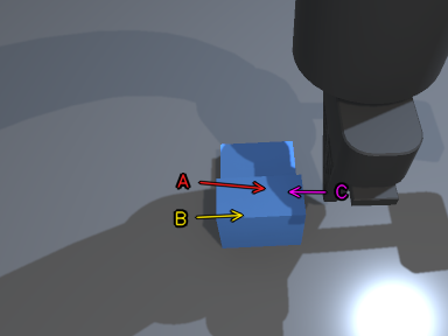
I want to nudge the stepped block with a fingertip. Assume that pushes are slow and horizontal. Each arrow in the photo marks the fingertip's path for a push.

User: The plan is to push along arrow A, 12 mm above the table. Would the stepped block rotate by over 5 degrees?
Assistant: Yes
